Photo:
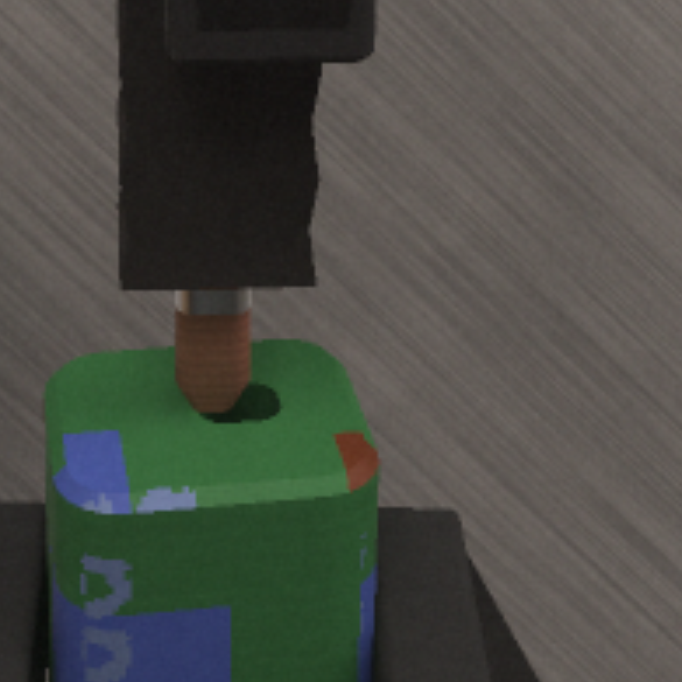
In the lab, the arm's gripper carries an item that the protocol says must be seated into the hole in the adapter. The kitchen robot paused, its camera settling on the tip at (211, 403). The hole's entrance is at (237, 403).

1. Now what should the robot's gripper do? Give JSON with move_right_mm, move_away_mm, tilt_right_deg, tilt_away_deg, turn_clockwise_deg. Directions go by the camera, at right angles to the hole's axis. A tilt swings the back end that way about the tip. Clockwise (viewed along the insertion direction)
{"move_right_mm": 1.5, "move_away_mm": 0.3, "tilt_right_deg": 0, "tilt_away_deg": 0, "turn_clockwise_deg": -5}
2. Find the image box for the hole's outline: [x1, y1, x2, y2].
[195, 383, 280, 423]
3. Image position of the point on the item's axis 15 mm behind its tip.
(213, 160)
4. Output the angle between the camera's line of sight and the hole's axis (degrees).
56
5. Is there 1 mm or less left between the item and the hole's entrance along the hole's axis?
Yes
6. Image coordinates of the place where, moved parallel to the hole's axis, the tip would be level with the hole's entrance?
(211, 405)
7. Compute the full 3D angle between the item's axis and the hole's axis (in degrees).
0
